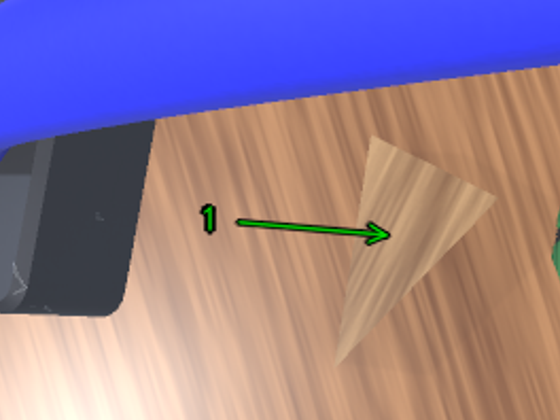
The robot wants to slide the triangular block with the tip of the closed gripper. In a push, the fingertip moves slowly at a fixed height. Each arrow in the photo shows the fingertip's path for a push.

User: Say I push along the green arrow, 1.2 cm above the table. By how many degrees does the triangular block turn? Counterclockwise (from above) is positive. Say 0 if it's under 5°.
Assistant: 0
